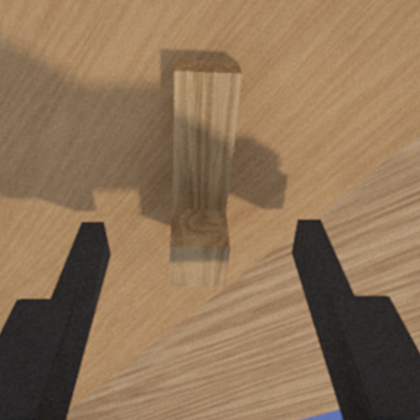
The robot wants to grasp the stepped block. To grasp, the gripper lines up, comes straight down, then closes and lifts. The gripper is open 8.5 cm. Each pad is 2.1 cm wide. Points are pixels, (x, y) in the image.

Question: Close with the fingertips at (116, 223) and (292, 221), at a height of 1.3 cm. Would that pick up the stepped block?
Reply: Yes
